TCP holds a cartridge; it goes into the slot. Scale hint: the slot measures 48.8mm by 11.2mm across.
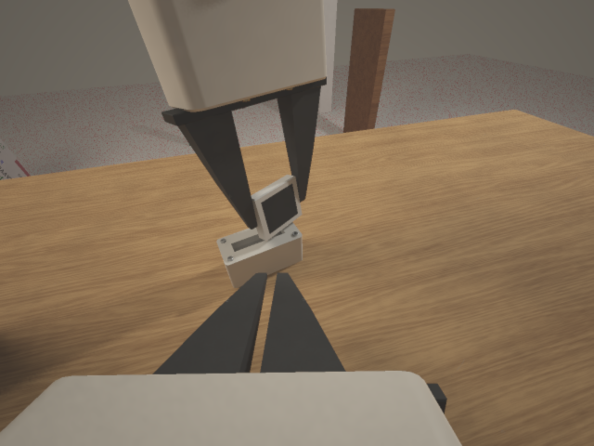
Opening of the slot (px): [258, 238]
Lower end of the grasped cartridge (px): [281, 226]
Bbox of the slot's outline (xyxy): [230, 225, 285, 251]
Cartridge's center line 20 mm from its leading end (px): [277, 208]
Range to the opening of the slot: 23.1 cm
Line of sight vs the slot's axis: 46°
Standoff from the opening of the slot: 3 mm
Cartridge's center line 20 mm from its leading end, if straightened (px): [280, 209]
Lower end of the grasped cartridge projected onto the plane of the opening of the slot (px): [282, 228]
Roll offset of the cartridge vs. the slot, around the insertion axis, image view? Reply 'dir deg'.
ccw 21
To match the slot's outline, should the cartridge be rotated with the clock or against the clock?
with
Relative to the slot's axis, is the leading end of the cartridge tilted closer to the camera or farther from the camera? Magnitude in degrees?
8° closer
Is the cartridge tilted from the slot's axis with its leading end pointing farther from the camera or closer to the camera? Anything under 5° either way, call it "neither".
Closer
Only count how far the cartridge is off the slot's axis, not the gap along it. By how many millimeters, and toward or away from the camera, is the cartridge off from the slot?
8 mm away from the camera.
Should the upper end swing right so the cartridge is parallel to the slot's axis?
Yes
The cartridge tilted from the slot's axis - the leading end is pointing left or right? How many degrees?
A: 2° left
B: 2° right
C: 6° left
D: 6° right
D
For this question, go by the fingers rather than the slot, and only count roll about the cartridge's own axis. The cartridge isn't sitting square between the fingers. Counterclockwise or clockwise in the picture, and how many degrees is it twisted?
Counterclockwise, 7°
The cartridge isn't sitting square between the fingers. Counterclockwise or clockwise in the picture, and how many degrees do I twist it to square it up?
Clockwise, 7°
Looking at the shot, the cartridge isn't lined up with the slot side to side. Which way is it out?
Right
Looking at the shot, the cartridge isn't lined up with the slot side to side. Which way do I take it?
Left
